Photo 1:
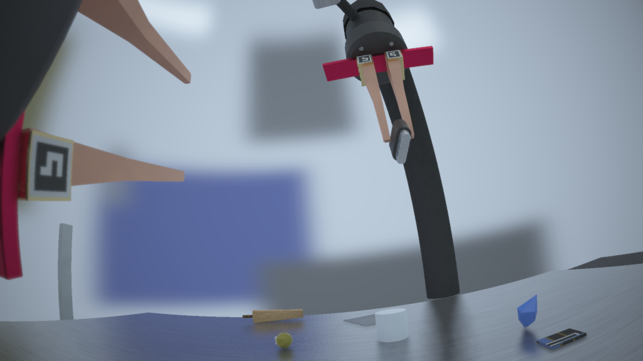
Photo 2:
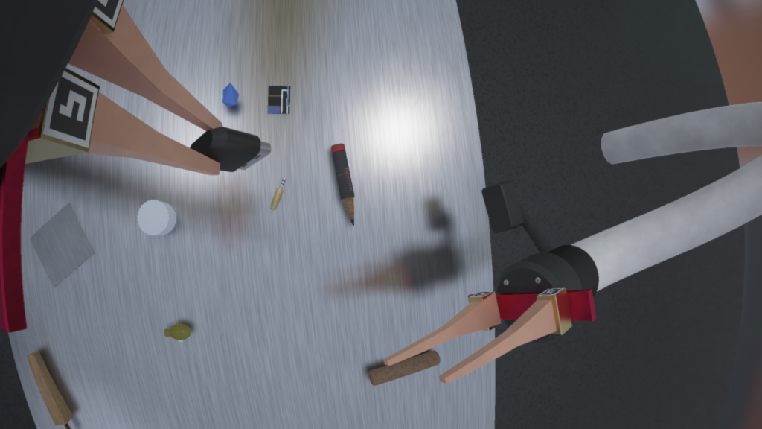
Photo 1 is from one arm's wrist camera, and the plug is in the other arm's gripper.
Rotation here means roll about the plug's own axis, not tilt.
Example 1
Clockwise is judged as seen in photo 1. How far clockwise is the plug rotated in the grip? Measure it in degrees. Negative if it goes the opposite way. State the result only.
18
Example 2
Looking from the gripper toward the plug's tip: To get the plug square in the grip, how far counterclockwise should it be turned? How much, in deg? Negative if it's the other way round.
-18
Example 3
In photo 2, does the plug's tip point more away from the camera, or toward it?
away
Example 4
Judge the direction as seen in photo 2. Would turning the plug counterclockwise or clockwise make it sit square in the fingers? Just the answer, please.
clockwise
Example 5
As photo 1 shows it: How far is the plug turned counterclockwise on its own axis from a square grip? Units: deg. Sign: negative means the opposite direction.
-18
